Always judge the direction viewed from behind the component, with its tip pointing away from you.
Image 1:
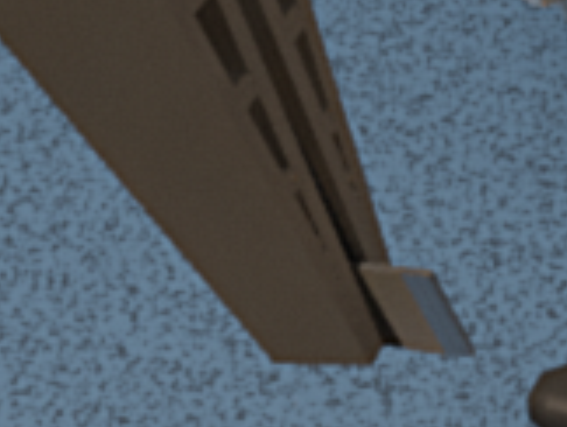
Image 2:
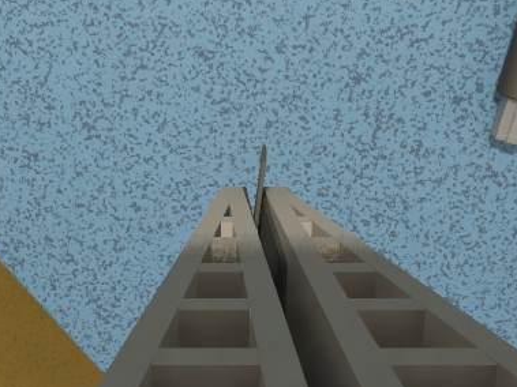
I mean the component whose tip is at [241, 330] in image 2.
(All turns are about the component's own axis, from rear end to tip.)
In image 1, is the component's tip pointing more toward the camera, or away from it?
Toward
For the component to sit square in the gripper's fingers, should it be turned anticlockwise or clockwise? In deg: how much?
Anticlockwise, 4.5°
